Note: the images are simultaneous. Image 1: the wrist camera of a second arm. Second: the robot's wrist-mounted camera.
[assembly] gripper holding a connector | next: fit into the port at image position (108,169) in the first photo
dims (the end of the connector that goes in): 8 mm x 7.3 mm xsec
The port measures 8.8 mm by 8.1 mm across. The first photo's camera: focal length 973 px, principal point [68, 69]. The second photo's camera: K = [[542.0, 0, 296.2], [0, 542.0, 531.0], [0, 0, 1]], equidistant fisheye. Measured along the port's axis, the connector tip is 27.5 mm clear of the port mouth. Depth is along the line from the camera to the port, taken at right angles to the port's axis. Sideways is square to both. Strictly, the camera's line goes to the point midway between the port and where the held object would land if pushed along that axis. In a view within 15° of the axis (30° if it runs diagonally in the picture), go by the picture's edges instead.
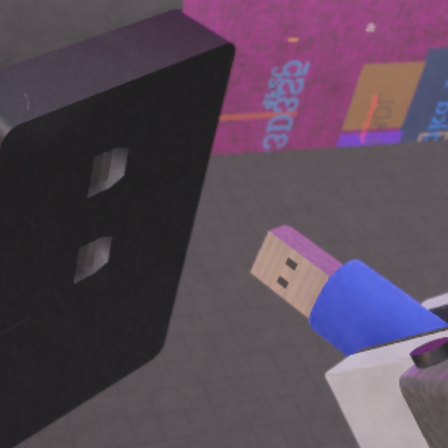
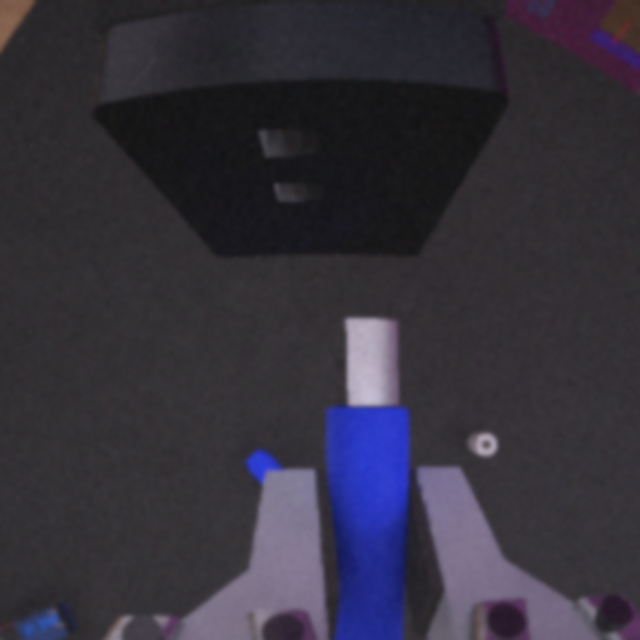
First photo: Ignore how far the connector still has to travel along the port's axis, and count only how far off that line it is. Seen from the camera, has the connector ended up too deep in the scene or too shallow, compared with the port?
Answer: Too deep
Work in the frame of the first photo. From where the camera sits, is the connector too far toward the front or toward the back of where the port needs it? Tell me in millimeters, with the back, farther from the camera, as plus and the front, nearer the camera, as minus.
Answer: +7.8 mm
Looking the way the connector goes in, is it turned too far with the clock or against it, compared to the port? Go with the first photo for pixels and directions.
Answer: With it
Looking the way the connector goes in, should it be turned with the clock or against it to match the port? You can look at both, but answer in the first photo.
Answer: Against it
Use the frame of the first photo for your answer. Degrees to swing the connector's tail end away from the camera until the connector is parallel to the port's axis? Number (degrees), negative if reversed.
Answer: -1.1
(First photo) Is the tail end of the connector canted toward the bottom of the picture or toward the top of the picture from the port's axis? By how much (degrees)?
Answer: up, 0.5 deg
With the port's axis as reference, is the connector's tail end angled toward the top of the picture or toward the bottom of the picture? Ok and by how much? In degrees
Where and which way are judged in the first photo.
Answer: up, 0.5 deg
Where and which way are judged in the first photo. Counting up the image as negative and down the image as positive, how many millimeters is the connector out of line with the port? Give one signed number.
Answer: -6.8 mm
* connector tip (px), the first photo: [271, 245]
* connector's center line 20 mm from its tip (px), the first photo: [377, 326]
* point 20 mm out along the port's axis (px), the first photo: [193, 239]
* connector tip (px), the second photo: [365, 321]
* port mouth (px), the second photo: [290, 143]
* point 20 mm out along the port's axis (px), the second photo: [290, 268]
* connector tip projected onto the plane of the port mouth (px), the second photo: [362, 145]
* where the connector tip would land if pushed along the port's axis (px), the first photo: [151, 153]
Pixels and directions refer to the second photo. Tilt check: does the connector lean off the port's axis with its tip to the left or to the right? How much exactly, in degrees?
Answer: left, 1.2 deg
